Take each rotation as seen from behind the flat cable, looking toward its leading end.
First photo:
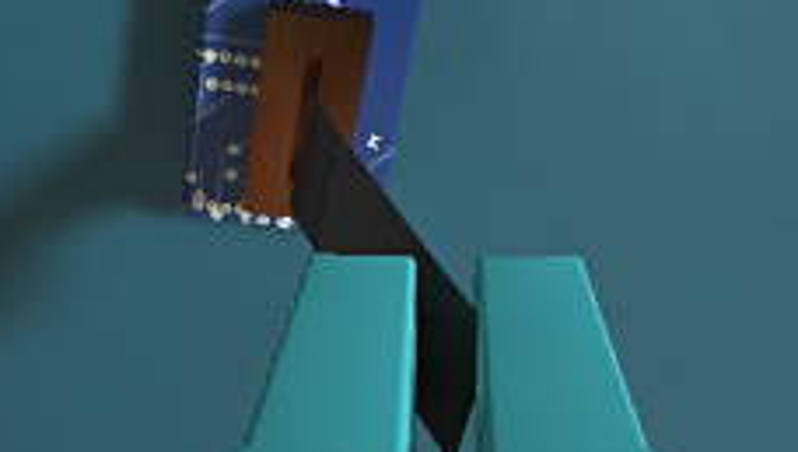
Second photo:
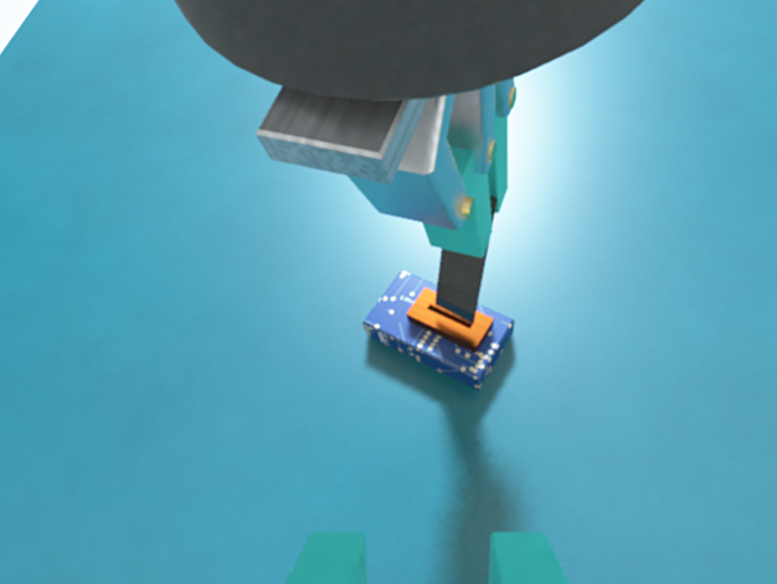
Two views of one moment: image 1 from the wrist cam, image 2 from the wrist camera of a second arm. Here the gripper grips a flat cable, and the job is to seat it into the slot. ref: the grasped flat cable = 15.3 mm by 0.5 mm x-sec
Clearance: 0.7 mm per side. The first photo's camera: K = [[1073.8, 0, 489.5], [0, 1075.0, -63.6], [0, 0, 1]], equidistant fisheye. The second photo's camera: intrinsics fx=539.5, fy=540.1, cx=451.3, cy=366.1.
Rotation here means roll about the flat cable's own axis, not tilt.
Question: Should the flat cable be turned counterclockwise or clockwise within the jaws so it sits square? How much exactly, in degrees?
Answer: Counterclockwise, 14°
